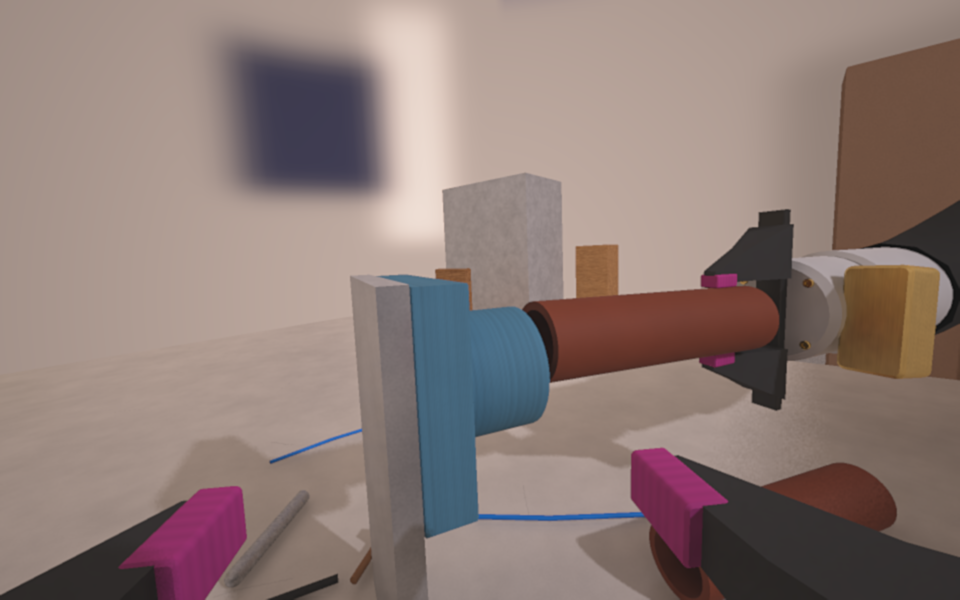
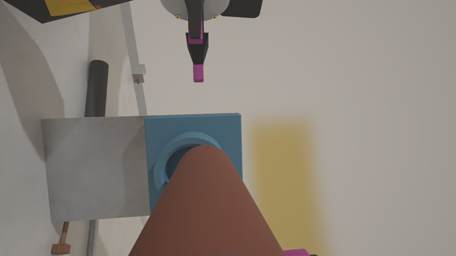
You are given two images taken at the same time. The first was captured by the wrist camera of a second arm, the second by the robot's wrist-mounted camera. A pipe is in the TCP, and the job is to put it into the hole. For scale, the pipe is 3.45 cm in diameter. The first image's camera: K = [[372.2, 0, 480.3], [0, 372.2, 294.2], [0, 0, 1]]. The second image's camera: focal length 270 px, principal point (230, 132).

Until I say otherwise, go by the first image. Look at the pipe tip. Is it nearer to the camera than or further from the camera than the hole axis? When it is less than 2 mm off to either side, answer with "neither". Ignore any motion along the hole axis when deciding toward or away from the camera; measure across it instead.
nearer
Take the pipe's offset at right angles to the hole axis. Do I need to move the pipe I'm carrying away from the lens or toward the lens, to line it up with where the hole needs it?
I need to move it away from the lens.
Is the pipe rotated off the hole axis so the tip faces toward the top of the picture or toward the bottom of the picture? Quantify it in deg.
up, 1.6°
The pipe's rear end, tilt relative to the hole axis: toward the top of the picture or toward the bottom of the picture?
down
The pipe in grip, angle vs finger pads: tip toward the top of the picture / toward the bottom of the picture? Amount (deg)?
up, 1.0°
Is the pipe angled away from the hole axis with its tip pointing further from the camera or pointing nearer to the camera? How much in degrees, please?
further, 1.8°
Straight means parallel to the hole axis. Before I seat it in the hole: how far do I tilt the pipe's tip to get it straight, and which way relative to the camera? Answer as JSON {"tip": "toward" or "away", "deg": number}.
{"tip": "toward", "deg": 1.8}
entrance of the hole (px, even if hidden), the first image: (517, 363)
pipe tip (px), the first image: (535, 342)
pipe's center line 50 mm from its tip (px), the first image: (629, 331)
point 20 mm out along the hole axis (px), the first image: (557, 356)
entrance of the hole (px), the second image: (192, 174)
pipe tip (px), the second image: (205, 172)
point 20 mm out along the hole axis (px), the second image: (191, 183)
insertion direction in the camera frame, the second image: [-0.11, -0.10, 0.99]
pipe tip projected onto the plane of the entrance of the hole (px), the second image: (205, 169)
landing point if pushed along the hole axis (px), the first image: (519, 344)
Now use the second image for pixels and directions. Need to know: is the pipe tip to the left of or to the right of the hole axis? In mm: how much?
right, 8.5 mm
